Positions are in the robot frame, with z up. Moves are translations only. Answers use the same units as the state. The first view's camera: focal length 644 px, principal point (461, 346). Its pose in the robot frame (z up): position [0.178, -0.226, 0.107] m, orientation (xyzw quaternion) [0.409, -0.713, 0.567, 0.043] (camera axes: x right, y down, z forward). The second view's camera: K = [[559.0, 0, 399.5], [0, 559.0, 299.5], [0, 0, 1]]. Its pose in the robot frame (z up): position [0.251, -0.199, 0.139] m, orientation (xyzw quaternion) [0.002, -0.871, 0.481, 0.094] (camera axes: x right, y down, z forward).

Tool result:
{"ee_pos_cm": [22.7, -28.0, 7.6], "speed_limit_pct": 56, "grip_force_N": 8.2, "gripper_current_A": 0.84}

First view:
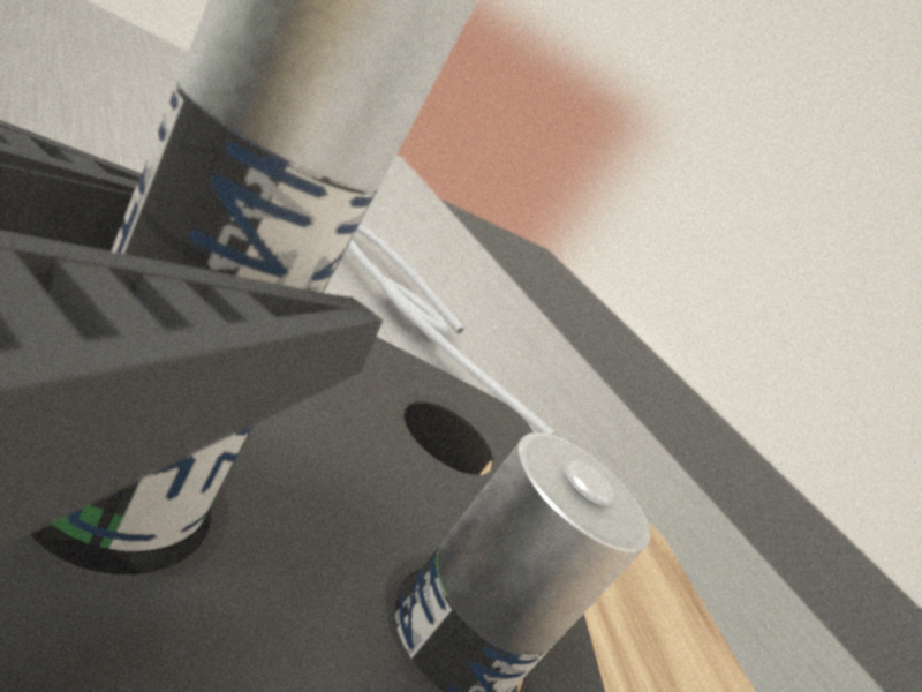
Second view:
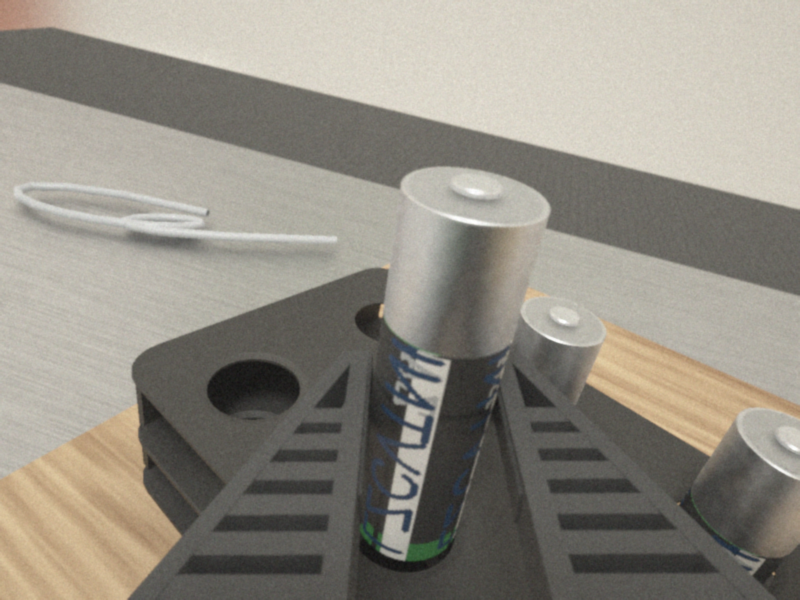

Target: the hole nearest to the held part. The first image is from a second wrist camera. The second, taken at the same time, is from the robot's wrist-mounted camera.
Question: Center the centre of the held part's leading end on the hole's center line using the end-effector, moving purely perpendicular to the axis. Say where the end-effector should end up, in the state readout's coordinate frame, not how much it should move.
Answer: [22.7, -28.1, 7.6]
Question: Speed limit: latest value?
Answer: 56%
